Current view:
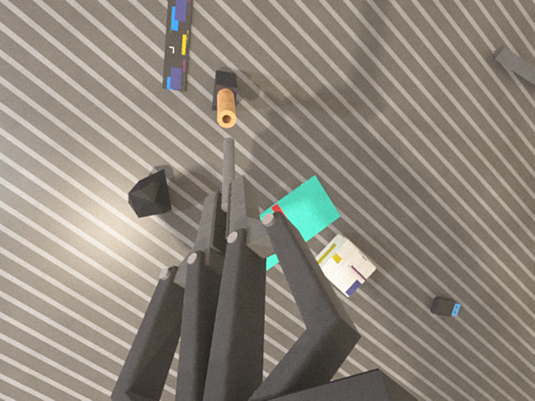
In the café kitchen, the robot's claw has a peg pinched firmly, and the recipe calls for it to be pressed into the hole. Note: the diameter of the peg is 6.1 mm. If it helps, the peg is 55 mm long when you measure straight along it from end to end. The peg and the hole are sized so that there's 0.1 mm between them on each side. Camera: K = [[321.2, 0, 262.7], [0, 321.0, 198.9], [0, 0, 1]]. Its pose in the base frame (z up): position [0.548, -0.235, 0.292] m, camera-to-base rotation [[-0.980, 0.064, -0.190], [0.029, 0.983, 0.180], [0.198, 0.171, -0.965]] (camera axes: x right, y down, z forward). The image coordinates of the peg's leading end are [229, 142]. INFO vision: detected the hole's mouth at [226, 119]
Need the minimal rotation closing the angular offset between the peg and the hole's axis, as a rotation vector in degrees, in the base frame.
[2, -2, 1]
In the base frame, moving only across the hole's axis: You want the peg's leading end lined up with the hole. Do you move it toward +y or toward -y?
+y
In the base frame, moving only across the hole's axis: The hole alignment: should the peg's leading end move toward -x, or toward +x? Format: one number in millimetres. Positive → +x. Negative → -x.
+0.6
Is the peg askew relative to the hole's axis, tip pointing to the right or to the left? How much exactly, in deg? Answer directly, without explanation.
right, 2°
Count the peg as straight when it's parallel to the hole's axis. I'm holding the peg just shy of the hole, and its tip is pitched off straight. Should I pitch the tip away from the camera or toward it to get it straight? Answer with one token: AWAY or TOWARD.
AWAY
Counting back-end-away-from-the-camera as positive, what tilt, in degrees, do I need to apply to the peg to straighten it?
-2 degrees
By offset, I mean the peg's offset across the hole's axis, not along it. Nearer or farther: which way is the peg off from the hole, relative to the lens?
Nearer
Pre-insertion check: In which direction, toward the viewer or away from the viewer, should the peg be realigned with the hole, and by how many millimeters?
Away from the viewer, 2.5 mm
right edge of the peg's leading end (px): [234, 142]
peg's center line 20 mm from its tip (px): [229, 162]
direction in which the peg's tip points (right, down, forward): [-0.07, -0.65, 0.75]
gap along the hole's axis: 35.1 mm
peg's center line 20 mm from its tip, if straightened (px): [230, 161]
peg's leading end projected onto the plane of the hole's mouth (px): [227, 115]
